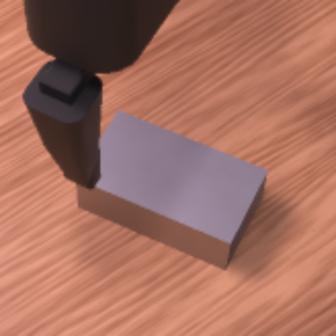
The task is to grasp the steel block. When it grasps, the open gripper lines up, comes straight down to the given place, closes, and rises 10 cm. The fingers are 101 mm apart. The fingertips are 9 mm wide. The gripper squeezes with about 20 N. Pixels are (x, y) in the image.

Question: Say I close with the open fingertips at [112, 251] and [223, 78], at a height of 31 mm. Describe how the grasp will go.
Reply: The fingers miss it, and close on air.
